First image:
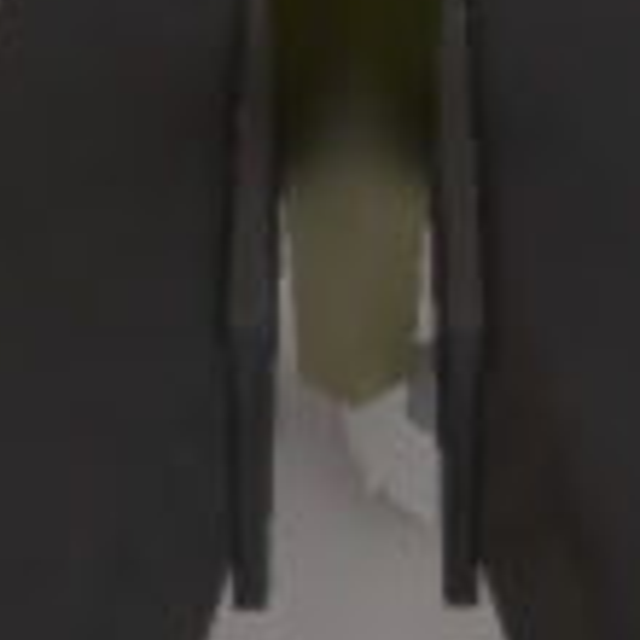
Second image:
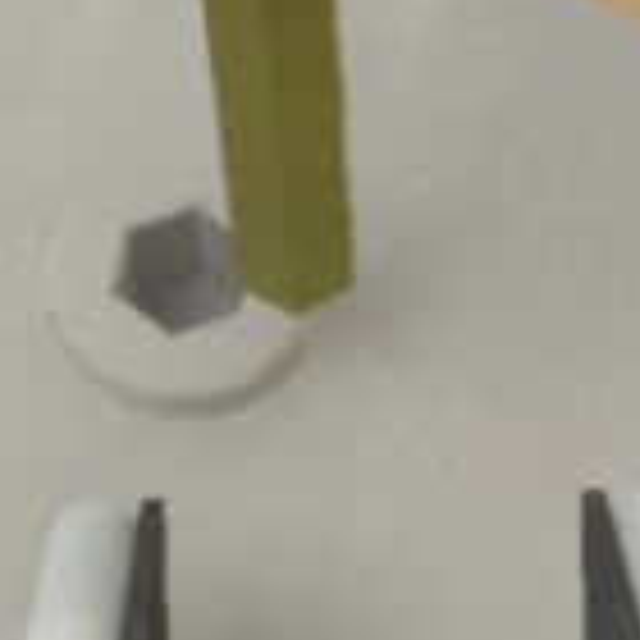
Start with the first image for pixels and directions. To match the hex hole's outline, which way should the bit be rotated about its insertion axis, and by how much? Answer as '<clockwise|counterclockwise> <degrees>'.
clockwise 7.8

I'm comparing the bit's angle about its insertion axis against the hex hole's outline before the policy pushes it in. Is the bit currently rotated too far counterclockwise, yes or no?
Yes.

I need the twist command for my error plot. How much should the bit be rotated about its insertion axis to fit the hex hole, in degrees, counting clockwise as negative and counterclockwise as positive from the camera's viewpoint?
-7.8°

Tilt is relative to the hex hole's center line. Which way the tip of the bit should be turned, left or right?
It should be turned to the right.

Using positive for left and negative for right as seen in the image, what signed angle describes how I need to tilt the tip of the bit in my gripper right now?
-2.2°

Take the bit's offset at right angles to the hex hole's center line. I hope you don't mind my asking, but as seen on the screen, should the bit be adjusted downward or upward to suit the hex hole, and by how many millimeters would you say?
Downward, 1 mm

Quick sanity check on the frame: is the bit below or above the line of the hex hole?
Above

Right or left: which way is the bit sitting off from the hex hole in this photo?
left

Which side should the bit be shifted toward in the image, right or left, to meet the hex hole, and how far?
Right, 6 mm
